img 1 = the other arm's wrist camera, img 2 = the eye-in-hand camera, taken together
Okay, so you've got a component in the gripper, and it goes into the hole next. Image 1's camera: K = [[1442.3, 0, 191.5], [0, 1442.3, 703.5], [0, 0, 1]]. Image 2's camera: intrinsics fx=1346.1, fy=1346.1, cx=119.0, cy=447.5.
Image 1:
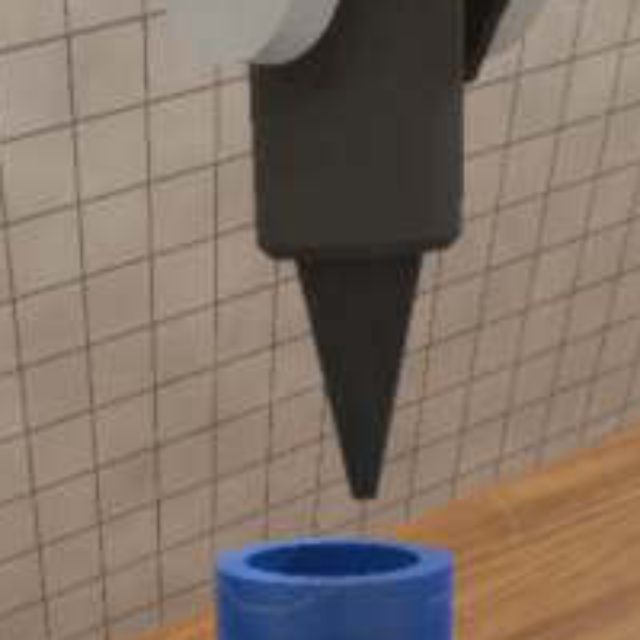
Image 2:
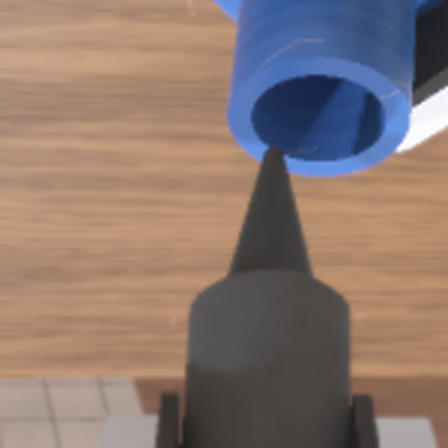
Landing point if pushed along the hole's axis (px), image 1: (363, 550)
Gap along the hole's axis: 4 mm
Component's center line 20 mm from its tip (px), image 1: (358, 228)
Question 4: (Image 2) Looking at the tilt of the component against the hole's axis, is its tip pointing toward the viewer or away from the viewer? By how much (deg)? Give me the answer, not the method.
1 deg away
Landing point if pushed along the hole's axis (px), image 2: (277, 119)
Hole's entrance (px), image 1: (332, 559)
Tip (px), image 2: (273, 153)
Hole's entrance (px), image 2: (318, 120)
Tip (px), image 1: (363, 497)
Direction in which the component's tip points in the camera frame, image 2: [0.07, -0.90, 0.44]
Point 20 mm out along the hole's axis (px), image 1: (330, 288)
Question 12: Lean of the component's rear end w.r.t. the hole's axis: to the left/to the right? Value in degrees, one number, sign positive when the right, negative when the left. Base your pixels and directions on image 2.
+3
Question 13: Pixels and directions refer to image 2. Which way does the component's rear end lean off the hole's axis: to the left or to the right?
Right
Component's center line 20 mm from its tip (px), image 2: (269, 324)
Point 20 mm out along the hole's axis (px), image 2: (304, 289)
